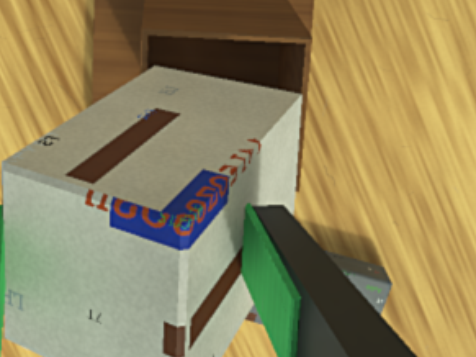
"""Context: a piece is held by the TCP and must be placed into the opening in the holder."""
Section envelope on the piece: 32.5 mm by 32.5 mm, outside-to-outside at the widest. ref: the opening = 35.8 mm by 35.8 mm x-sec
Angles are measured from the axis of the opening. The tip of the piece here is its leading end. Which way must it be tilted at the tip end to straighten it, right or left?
left
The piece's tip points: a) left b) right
b
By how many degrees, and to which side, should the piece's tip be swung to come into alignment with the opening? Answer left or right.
24 degrees, left
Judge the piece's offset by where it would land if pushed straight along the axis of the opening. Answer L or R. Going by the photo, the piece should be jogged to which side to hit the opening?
R
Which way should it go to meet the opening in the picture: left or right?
Right
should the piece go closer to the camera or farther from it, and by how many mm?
closer to the camera, 3 mm
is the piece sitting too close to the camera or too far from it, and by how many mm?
too far from the camera, 3 mm
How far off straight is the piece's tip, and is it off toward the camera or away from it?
6°, away from the camera
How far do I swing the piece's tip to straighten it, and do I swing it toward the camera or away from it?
6°, toward the camera
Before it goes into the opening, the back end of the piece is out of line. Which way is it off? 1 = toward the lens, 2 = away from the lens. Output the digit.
1
